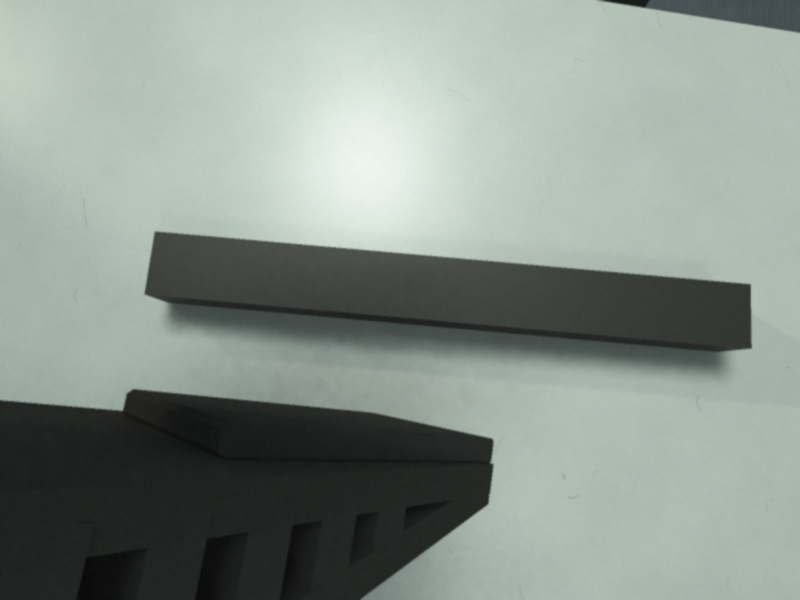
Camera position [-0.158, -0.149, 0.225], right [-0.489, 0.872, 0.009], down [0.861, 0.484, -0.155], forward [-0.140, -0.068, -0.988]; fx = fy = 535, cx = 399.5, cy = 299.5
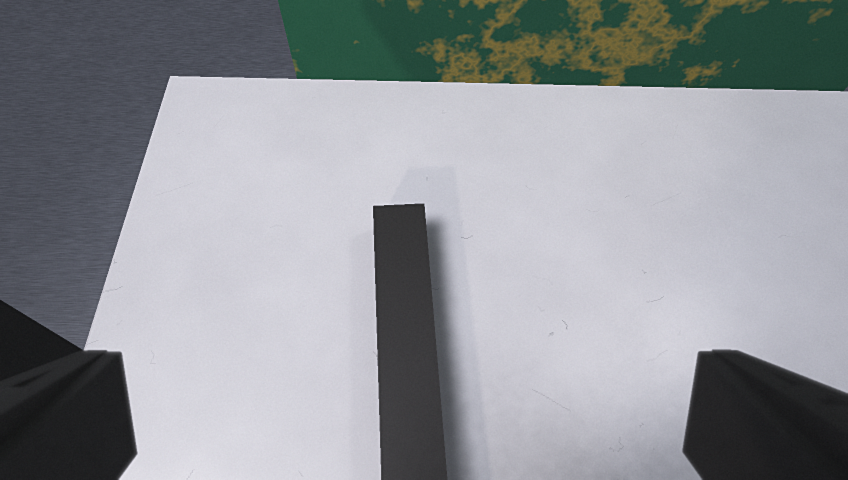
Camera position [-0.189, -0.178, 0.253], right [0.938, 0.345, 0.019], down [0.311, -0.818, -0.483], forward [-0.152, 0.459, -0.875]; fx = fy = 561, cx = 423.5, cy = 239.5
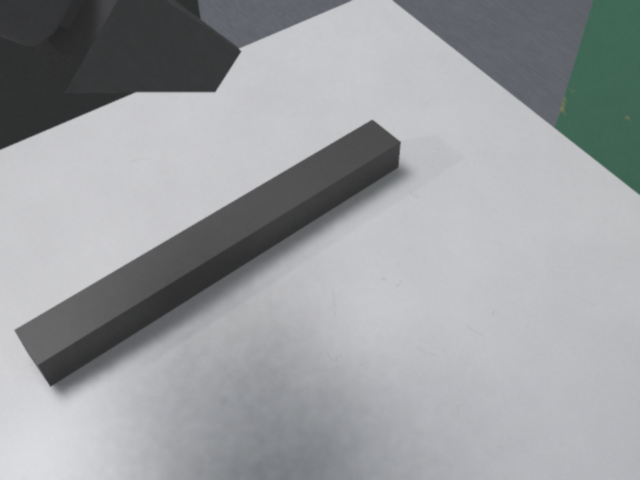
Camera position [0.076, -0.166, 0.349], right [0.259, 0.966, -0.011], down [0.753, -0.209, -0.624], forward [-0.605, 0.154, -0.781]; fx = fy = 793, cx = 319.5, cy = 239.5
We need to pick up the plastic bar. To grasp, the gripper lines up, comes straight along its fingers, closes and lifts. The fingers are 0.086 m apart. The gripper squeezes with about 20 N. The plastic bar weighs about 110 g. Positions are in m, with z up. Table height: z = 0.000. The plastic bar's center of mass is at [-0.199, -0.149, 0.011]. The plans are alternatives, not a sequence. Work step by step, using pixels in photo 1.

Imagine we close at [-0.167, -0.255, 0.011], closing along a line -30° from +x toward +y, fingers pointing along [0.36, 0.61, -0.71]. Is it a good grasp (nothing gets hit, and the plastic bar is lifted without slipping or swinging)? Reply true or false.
Open fingertips: [86, 287] and [275, 185]
Their height above the table: 0.011 m
Way in: clear.
The fingers overlap it by 0.009 m from their tips.
They meet a corner or a slope.
That's too steep for friction to hold.
Answer: false

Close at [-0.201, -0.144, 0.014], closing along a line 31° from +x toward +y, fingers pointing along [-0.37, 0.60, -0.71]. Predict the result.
Open fingertips: [455, 192] and [466, 403]
Their height above the table: 0.014 m
Way in: clear.
The fingers overlap it by 0.020 m from their tips.
Width at the pads: 0.027 m
Once gripped, the pads press on it head-on.
Weight: about 110 g
Center of mass: [446, 293]
The pads can hold that.
Answer: It's held firmly, and lifts cleanly.
